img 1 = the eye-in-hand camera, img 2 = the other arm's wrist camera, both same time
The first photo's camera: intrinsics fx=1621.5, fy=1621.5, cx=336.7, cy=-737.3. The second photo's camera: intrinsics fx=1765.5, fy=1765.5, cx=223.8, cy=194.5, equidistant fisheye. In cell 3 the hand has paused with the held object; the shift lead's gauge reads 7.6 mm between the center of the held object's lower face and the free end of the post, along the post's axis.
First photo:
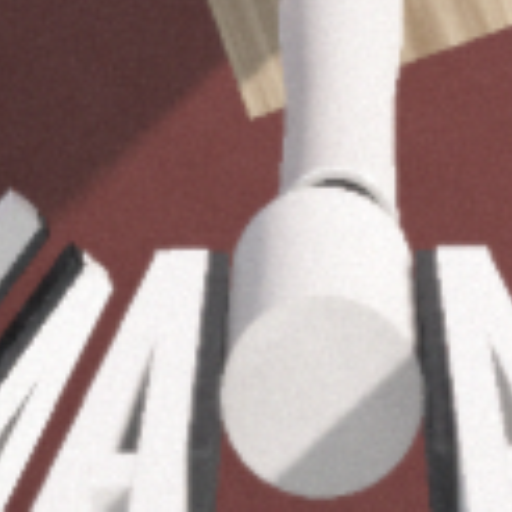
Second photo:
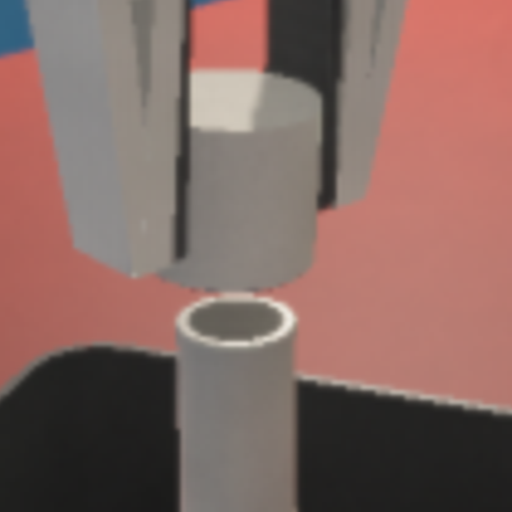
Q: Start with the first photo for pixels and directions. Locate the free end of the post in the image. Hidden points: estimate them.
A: (336, 229)
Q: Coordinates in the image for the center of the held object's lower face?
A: (321, 275)
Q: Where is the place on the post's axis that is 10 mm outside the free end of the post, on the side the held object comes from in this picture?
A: (335, 288)
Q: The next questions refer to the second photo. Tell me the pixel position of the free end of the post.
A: (236, 319)
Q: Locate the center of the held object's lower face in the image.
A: (226, 256)
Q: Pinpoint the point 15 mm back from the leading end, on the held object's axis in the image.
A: (231, 114)
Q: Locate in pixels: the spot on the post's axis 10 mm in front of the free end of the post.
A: (234, 229)
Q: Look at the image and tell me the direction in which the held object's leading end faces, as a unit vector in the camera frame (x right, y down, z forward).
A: [-0.03, 0.92, 0.38]
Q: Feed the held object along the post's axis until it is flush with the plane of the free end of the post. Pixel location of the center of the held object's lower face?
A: (228, 324)
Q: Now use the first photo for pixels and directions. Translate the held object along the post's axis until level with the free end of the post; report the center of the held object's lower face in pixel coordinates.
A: (323, 231)
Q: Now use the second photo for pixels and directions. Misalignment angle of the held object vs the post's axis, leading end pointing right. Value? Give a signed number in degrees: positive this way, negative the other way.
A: -2
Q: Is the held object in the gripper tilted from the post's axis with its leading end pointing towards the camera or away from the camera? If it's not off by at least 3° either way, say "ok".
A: ok
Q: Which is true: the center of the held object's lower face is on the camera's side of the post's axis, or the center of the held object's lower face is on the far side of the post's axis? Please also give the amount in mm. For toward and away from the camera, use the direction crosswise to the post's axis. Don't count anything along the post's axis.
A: camera's side, 1.1 mm
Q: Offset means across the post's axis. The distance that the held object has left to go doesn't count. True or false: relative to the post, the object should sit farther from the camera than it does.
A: True
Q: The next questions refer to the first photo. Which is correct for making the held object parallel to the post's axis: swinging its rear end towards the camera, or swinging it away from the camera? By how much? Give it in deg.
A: towards, 2°
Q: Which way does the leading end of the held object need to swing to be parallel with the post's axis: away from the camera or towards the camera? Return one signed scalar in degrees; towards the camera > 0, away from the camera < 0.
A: -2
